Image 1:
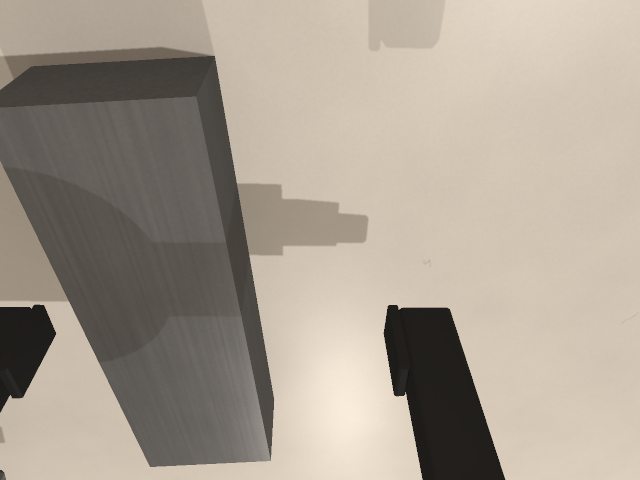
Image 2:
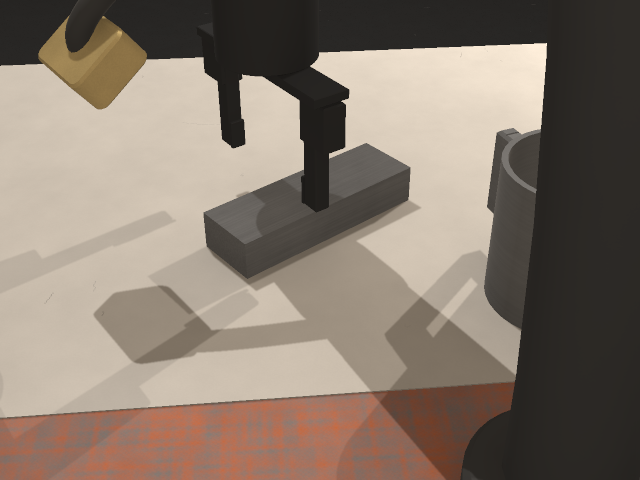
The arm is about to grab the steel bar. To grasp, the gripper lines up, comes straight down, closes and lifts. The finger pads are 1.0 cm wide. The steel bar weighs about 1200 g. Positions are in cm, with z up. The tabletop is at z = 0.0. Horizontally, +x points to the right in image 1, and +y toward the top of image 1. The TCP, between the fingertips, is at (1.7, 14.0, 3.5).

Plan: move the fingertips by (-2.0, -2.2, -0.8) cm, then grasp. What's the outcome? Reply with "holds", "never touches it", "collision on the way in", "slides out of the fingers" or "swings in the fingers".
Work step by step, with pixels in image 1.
Open fingertips: (16, 355) and (306, 354)
Their height above the table: 2.8 cm
Way in: clear.
Between the pads: nothing. They close 0.2 cm short of it.
Answer: never touches it
